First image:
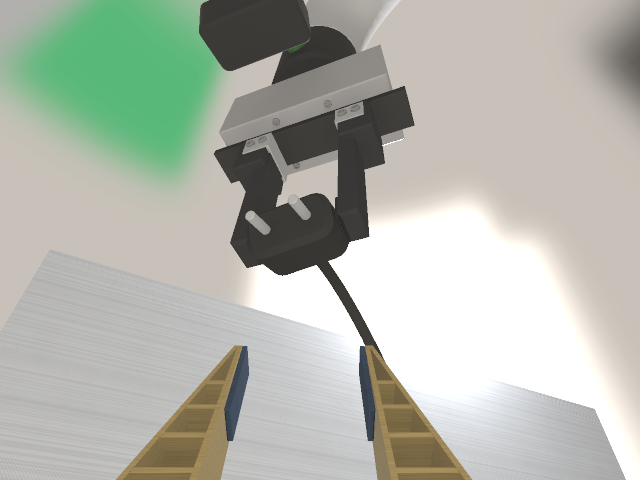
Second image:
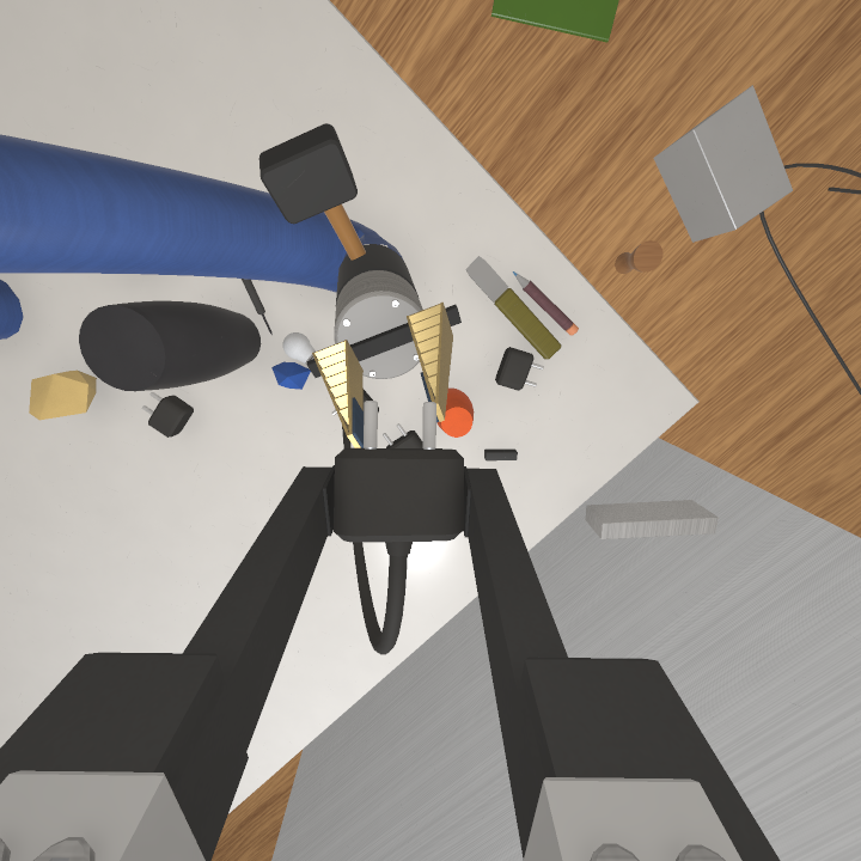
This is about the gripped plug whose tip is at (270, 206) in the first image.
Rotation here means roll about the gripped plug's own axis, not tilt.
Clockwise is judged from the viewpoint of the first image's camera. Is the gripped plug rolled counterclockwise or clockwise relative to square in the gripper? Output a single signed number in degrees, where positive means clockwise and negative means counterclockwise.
-5
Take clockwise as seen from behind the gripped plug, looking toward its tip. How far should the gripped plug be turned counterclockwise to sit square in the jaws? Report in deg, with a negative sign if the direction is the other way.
5
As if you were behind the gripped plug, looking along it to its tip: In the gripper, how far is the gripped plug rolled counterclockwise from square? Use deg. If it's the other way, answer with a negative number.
-5
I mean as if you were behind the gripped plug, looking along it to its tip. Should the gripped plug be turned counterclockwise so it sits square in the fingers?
yes
